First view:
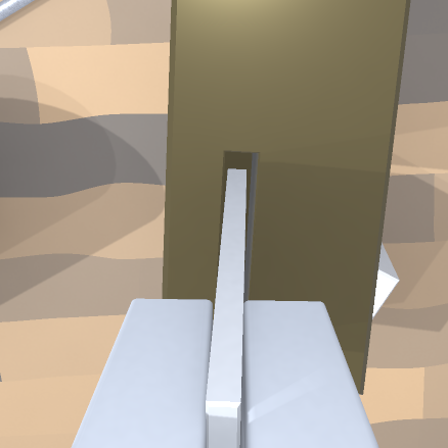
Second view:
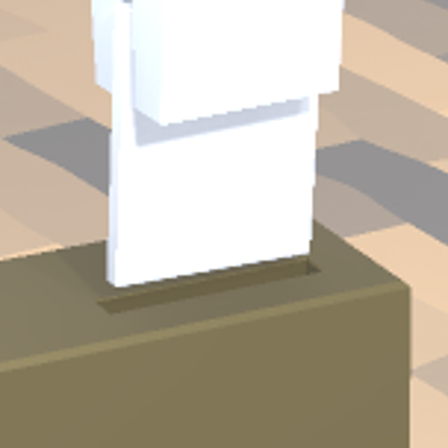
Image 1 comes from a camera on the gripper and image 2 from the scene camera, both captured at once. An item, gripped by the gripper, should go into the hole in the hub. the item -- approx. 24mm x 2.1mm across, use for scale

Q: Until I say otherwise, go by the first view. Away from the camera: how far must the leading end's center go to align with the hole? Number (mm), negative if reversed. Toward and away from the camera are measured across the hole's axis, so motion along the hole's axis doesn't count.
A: 0
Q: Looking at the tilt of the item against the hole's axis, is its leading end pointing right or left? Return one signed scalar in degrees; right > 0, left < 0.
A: 2
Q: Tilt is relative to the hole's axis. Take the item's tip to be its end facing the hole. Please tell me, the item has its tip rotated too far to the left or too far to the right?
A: Too far to the right.
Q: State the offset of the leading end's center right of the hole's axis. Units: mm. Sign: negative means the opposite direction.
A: 0
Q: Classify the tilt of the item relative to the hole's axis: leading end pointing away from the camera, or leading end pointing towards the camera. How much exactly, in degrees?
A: towards, 2 degrees
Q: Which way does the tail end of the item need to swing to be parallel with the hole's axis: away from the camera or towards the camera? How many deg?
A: towards, 2 degrees
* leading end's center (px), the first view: (235, 262)
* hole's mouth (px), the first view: (235, 252)
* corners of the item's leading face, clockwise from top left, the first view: (228, 168), (246, 168), (242, 348), (225, 347)
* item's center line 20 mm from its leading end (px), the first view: (228, 402)
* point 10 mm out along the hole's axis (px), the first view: (236, 304)
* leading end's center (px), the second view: (209, 267)
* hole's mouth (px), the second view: (210, 285)
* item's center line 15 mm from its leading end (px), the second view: (214, 140)
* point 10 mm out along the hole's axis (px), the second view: (209, 201)
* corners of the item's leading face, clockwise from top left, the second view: (107, 281), (299, 246), (309, 253), (116, 288)
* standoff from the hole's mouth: 2 mm
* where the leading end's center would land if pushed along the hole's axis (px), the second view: (209, 285)
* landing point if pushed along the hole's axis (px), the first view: (235, 251)
